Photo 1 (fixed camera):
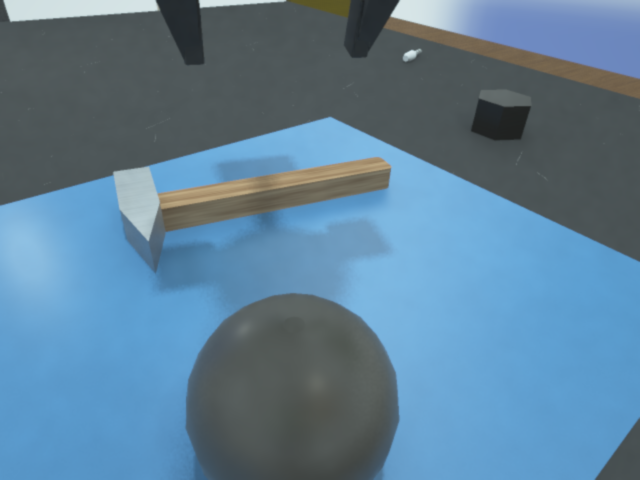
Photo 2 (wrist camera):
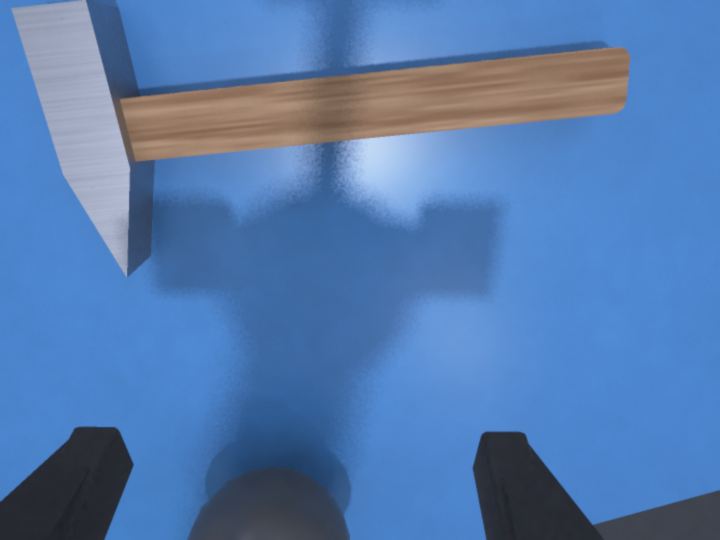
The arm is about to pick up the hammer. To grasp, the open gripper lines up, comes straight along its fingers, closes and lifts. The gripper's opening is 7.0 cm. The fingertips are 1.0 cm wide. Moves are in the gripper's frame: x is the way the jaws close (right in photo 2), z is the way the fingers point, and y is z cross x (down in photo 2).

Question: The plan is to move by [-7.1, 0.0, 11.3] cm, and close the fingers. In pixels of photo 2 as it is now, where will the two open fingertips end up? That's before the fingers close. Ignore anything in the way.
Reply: [46, 182] and [233, 185]

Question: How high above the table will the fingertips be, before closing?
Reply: 0.9 cm

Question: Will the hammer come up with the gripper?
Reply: Yes

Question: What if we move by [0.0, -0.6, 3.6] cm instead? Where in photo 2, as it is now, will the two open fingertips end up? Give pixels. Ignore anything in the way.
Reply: [174, 305] and [453, 309]

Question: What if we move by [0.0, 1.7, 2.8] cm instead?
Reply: [182, 390] and [447, 393]

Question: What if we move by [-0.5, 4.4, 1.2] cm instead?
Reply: [168, 503] and [426, 506]

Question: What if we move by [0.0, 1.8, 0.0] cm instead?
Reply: [146, 494] and [462, 498]
